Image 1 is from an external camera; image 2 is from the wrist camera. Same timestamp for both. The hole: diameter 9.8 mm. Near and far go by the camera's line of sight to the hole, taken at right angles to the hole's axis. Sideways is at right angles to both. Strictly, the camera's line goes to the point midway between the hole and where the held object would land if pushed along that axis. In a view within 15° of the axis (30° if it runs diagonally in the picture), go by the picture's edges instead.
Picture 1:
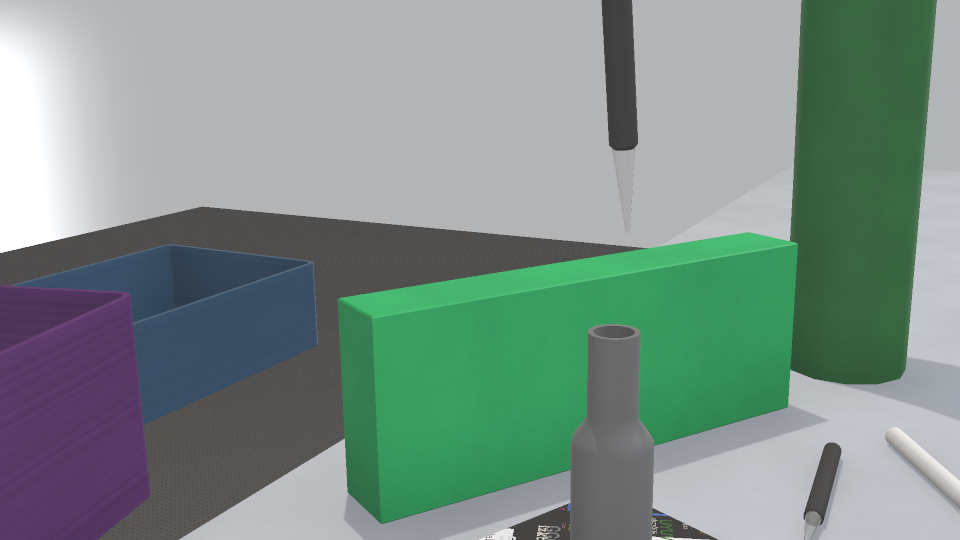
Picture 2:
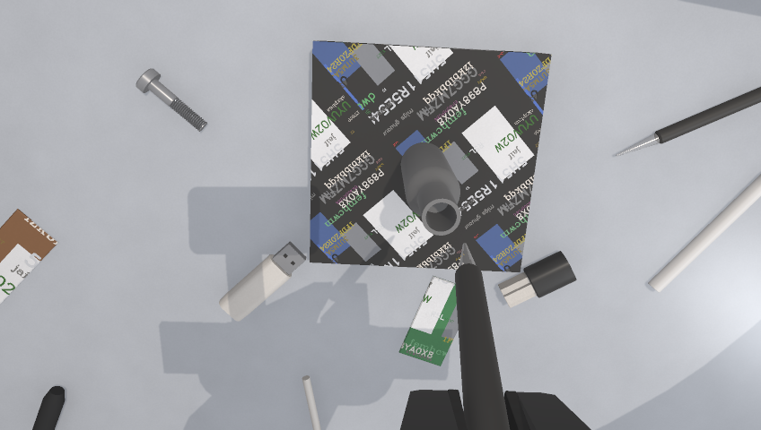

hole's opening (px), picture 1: (614, 331)
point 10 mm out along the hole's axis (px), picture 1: (614, 291)

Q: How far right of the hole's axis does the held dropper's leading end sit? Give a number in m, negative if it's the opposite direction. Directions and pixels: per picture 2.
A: 0.0037

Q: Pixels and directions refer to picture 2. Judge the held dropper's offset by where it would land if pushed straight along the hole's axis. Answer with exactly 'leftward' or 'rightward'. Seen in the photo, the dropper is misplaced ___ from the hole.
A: rightward
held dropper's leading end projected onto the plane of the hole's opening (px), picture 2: (453, 217)
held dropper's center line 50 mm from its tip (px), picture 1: (617, 13)
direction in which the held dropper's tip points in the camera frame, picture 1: [0.09, 0.95, 0.31]

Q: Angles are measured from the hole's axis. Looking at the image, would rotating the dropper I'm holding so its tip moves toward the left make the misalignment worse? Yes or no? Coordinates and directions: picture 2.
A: No
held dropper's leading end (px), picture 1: (627, 232)
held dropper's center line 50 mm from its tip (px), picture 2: (476, 339)

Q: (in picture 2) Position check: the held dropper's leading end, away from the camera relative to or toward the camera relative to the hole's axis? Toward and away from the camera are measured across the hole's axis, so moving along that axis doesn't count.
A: away
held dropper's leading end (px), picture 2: (464, 244)
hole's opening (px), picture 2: (441, 217)
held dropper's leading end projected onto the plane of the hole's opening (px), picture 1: (625, 328)
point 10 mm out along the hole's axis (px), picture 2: (444, 227)
